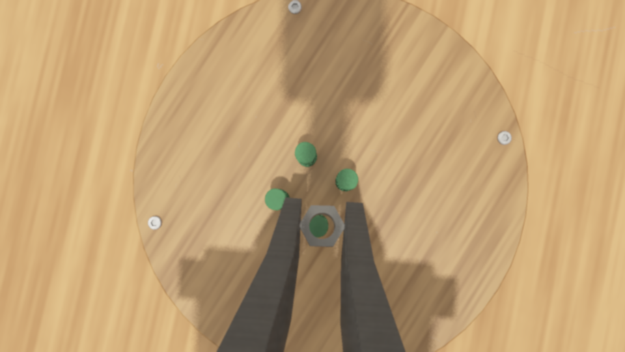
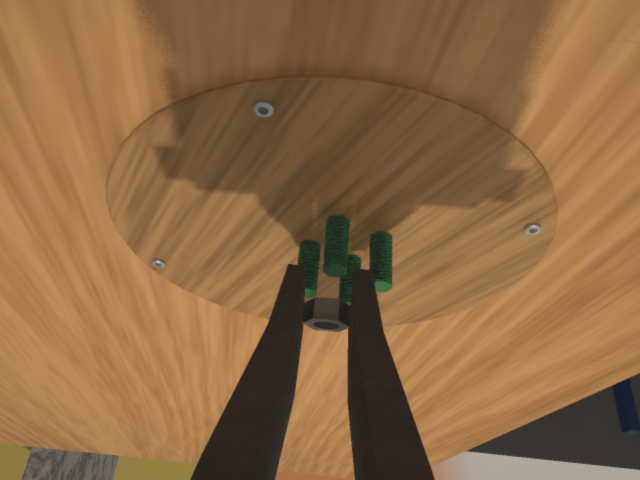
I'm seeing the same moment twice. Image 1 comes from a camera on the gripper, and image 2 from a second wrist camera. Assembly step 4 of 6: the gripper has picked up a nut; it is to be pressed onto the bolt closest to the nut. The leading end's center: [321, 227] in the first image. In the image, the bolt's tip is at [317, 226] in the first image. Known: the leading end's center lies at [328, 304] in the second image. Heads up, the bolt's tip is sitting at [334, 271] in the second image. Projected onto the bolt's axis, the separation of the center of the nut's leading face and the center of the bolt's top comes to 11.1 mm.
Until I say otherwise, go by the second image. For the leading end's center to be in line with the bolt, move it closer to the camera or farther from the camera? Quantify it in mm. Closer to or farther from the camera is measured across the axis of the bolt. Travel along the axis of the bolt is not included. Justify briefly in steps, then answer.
Leading end at [328, 304], bolt at [334, 271]
Gap along the axis ≈ 11.1 mm
Pushed straight on, it lands at [330, 272]
Its miss has a component of 0.8 px farther from the camera
Scale that way ≈ 1.47 px/mm
Offset = 0.8 / 1.47 = 0.5 mm
Answer: Closer, 0.5 mm

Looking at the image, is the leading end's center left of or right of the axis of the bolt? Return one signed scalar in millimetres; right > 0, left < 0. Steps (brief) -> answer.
Leading end at [328, 304], bolt at [334, 271]
Gap along the axis ≈ 11.1 mm
Pushed straight on, it lands at [330, 272]
Its miss has a component of 4.6 px left
Scale that way ≈ 3.13 px/mm
Offset = 4.6 / 3.13 = 1.5 mm
Answer: -1.5

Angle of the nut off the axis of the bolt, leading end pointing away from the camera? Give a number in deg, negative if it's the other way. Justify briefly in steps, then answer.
If it were straight, the nut would be seen about 65° from end-on
It's seen about 72° from end-on
Its back end leans 72 - 65 = 7° farther from the camera, so its leading end points closer to the camera
Answer: -7
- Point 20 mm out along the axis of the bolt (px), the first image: [316, 230]
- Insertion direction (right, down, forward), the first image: [0.02, 0.05, 1.00]
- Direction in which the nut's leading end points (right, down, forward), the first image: [-0.01, 0.17, 0.99]
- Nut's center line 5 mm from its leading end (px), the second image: [326, 319]
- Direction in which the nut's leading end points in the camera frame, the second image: [0.10, -0.91, 0.41]
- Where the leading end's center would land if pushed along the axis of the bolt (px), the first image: [321, 225]
